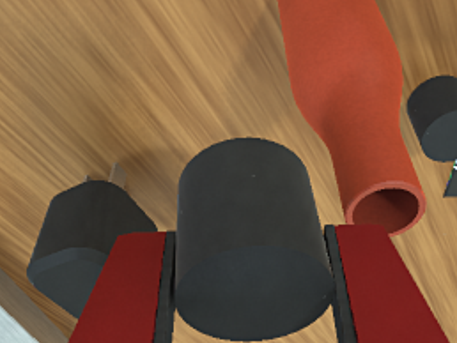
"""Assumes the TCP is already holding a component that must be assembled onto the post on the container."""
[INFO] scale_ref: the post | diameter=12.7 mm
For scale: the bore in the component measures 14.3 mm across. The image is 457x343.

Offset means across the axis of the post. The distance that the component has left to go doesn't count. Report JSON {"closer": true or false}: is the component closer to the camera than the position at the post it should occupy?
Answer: {"closer": true}
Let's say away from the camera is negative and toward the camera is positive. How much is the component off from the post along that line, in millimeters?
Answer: +11.5 mm
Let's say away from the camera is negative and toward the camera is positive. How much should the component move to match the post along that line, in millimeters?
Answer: -11.5 mm
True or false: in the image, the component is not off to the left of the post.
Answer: False
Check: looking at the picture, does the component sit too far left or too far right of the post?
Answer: Too far left
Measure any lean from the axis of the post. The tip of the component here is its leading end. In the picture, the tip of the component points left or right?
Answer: left
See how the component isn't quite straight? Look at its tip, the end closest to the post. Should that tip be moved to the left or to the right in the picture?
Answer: Right
